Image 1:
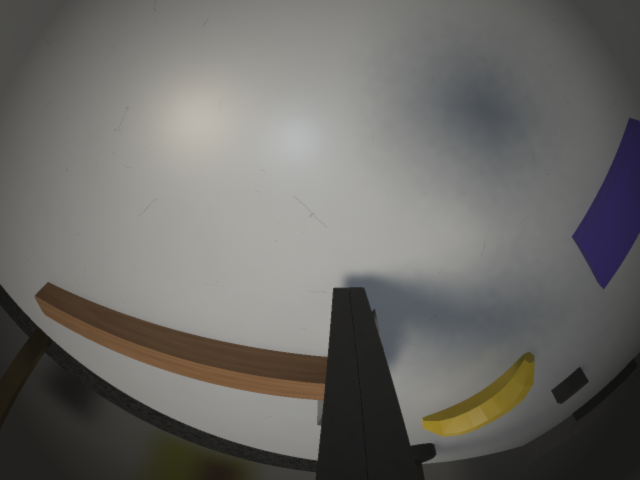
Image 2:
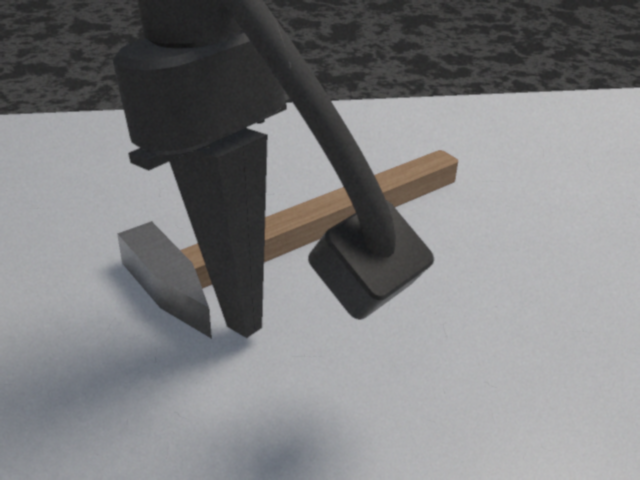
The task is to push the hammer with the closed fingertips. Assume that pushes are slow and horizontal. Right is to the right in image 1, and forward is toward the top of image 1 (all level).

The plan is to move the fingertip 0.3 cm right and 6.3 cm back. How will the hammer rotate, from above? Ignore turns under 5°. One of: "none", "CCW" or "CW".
CW

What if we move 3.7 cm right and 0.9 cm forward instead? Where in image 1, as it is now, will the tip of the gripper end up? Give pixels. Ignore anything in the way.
[437, 277]

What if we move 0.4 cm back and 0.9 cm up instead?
[347, 320]
